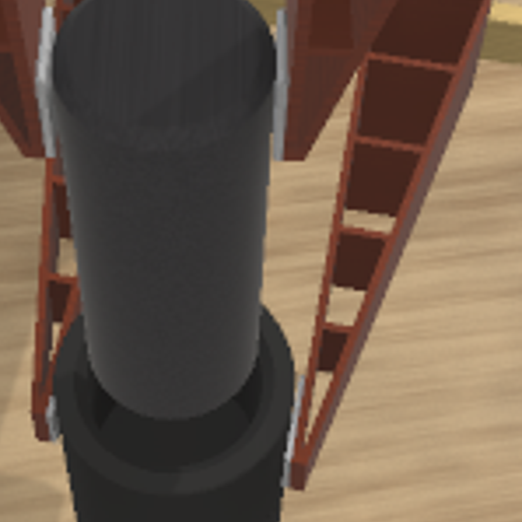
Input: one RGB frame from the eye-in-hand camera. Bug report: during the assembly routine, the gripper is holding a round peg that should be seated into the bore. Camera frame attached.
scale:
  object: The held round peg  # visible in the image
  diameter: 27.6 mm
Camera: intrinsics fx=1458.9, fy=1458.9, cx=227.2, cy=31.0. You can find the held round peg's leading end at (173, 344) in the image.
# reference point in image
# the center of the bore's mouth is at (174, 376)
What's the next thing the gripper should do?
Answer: It's lined up and straight, so slide it straight in.
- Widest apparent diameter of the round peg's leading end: 145 px
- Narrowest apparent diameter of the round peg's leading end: 131 px
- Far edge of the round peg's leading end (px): (171, 280)
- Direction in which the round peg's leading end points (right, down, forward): [-0.01, 0.62, 0.78]
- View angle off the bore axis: 25.3°
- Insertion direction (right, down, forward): [-0.01, 0.62, 0.78]
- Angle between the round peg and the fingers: 0.0°
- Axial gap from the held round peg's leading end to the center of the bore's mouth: 11.5 mm
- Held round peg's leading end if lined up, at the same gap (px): (173, 345)
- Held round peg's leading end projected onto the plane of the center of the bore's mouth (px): (174, 375)
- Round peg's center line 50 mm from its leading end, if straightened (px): (167, 176)
